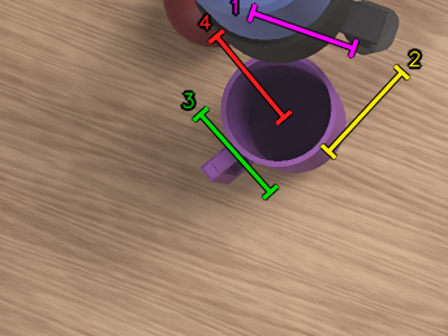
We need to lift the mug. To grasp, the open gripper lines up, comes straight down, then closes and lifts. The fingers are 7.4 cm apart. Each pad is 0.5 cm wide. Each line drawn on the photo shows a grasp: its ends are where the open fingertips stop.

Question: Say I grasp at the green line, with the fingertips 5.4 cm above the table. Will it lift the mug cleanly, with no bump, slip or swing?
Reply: Yes
